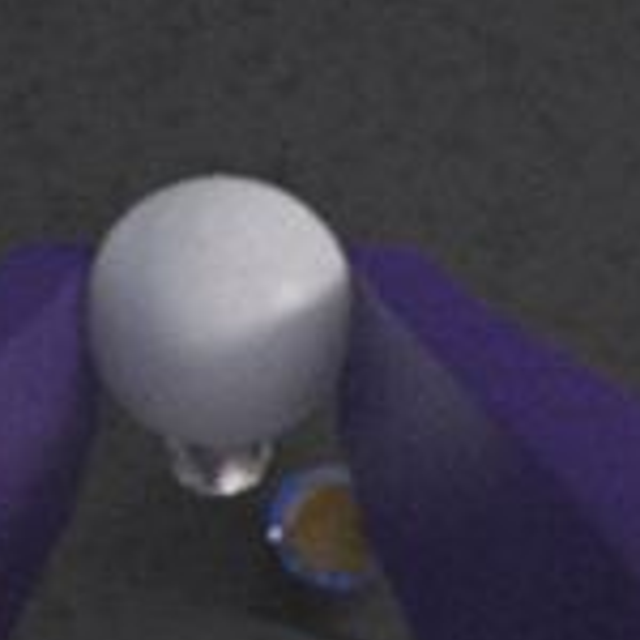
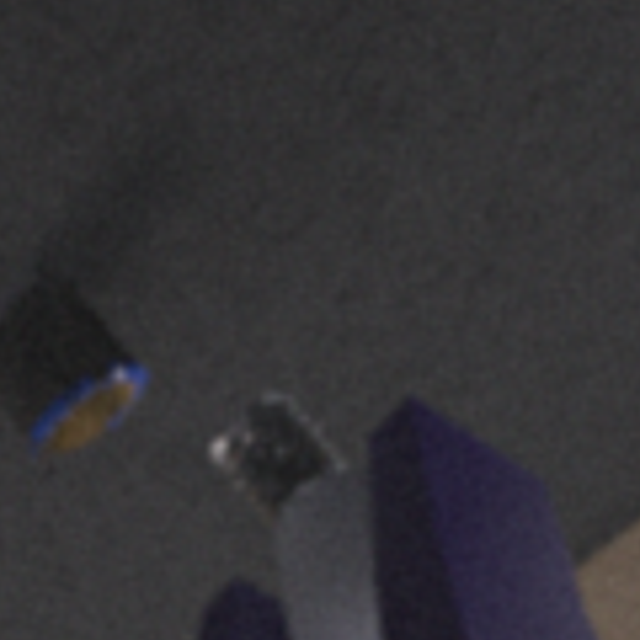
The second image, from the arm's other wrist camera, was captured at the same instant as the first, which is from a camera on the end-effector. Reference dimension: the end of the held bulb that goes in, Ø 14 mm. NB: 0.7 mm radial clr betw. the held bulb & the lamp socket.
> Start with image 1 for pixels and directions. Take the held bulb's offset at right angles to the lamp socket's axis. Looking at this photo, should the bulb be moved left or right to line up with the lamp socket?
It should be moved right.
